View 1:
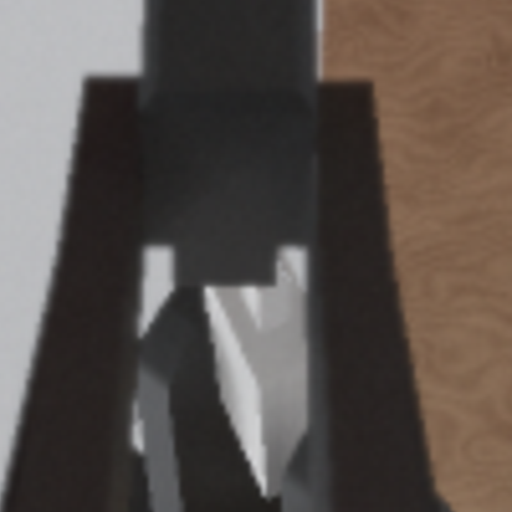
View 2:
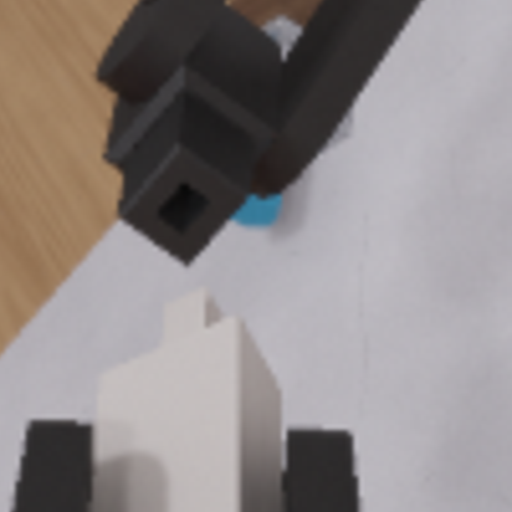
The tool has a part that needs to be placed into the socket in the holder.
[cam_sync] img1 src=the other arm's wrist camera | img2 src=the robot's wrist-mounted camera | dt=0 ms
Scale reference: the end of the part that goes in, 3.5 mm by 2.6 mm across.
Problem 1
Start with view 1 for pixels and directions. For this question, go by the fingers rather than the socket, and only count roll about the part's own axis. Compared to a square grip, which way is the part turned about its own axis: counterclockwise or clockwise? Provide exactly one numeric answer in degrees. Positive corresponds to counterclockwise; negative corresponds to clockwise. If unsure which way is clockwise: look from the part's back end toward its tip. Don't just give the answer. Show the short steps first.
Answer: Across its tip, its midline runs from [248, 271] to [278, 257]
Square in the fingers, that would run from [253, 277] to [273, 251]
So it's rolled about 29° counterclockwise
Final answer: 29
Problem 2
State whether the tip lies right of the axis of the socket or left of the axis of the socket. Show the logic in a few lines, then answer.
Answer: Tip at [263, 264], socket at [225, 233]
Gap along the axis ≈ 11.0 mm
Pushed straight in, it lands at [266, 212]
Its miss has a component of 40.4 px right
Scale that way ≈ 13.86 px/mm
Offset = 40.4 / 13.86 = 2.9 mm
Final answer: right
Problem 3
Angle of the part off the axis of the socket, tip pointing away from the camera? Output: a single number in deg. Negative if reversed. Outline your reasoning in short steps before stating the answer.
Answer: Tip at [263, 264]
30 mm back along its center line: [270, 377]
If it were straight, that would be at [256, 381]
The difference has a component of 3.8 px away from the camera
At about 11.29 px/mm, that's 3.8 / 11.29 = 0.3 mm
Its back end leans asin(0.3 / 30) = 1° that way, so its tip points toward the camera
Final answer: -1
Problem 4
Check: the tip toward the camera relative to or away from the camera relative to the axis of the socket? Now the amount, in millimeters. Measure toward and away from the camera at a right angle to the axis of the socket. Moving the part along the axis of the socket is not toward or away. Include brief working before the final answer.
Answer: View 1: tip at [263, 264], socket at [225, 233]
View 2: tip at [193, 307], socket at [183, 208]
Let g be the gap along the axis, d the offset away from view 1's camera, and s the offset to the right in view 1
s ≈ 2.9 mm
In view 1 it looks 2.3 mm out along the axis: 0.35 g - 0.94 d + 0.02 s = 2.3
In view 2 it looks 7.3 mm out along the axis: 0.42 g + 0.79 d + 0.45 s = 7.3
Solving: g = 11.0 mm, d = 1.7 mm
Final answer: 1.7 mm away
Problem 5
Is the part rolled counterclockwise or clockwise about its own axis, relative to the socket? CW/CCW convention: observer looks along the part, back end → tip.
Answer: clockwise
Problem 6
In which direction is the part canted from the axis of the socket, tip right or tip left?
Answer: left
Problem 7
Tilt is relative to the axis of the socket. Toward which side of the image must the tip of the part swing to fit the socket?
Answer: Right
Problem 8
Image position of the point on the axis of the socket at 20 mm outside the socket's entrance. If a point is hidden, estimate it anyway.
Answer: [223, 322]
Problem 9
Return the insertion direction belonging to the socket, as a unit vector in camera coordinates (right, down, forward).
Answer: [0.03, -0.54, -0.84]
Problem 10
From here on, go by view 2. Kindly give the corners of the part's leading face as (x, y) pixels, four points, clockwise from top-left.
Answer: [164, 303], [206, 285], [222, 312], [180, 330]
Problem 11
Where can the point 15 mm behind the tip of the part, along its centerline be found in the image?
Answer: [189, 415]
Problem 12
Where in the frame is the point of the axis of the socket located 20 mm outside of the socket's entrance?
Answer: [168, 326]
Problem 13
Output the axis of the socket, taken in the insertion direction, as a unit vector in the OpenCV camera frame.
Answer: [0.01, -0.36, 0.93]
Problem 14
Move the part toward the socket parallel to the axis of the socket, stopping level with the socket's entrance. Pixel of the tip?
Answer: [199, 244]
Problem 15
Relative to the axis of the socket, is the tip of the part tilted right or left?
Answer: left
